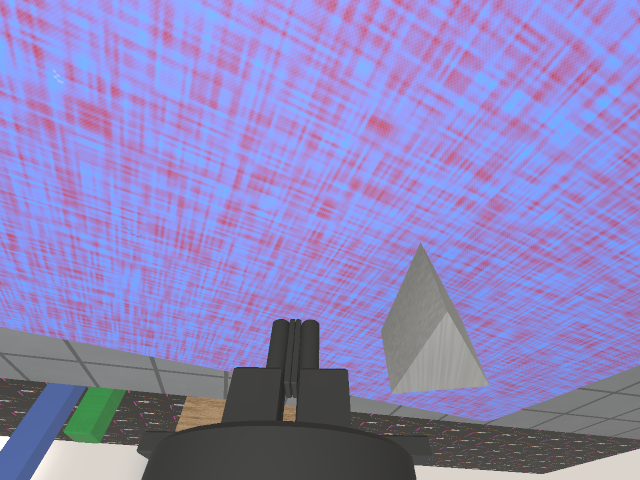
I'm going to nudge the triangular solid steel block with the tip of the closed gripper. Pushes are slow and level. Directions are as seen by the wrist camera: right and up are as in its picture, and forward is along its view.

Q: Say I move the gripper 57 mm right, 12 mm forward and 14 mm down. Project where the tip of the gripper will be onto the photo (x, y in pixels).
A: (411, 349)

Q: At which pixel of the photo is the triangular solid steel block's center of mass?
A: (430, 333)

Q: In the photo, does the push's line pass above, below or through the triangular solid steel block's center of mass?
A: Below it

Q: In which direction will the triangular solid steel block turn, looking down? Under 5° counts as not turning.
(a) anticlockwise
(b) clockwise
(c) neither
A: a

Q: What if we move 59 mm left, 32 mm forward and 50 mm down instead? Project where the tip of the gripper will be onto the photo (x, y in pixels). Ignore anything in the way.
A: (199, 398)

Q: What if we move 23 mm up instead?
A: (296, 278)

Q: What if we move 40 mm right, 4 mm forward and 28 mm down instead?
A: (381, 383)

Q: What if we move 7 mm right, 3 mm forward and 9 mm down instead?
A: (312, 345)

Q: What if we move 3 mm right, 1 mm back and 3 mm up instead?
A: (303, 322)
